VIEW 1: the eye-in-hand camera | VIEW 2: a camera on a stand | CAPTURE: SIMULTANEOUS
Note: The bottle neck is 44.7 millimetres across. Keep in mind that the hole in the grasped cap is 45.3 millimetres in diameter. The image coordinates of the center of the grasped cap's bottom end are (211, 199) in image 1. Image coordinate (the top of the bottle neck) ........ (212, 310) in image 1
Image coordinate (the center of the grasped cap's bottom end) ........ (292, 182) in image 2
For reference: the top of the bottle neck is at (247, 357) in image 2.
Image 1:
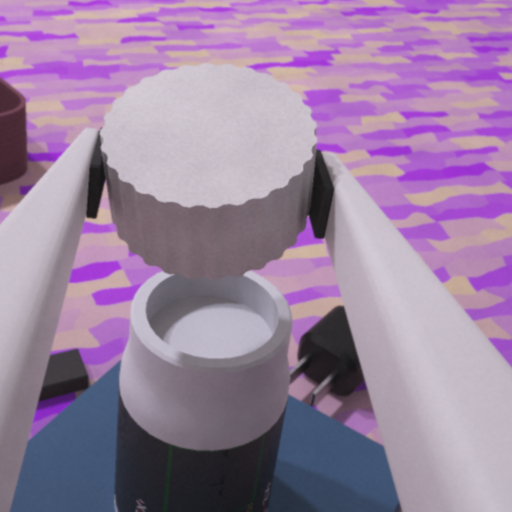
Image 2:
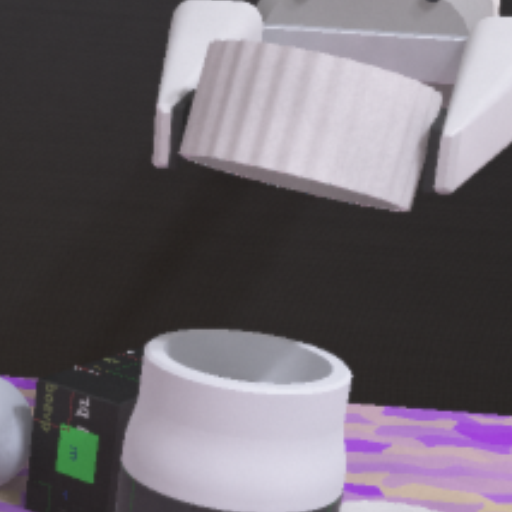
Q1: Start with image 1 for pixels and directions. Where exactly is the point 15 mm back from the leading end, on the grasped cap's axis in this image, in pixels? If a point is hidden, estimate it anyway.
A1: (210, 156)
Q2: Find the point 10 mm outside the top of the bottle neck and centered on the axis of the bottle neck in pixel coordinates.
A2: (215, 281)
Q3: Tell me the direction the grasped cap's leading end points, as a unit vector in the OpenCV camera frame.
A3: [-0.02, 0.75, 0.66]
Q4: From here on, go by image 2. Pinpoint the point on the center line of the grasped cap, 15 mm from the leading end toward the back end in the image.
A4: (312, 112)
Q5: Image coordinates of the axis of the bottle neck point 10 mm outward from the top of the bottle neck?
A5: (253, 313)
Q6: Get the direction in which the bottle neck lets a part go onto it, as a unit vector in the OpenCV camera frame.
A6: [-0.08, 0.95, 0.32]
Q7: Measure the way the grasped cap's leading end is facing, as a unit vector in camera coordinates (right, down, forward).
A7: [-0.25, 0.96, 0.13]
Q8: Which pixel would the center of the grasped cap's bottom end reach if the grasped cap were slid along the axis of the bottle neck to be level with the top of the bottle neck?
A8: (267, 355)
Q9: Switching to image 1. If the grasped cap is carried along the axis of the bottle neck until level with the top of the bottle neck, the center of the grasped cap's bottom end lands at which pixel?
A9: (199, 318)
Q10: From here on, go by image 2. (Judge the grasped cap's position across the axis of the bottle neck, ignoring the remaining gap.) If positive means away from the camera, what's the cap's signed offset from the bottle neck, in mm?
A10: +3.2 mm
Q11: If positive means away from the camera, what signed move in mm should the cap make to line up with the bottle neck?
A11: -3.2 mm
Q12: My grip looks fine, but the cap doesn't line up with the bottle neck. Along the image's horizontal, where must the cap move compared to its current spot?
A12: To the left of it.
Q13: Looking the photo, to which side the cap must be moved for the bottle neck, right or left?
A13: Left
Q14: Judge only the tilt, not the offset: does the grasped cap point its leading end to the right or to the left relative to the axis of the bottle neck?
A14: left
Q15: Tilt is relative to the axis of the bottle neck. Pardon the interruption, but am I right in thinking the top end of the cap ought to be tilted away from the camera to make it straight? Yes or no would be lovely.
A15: No
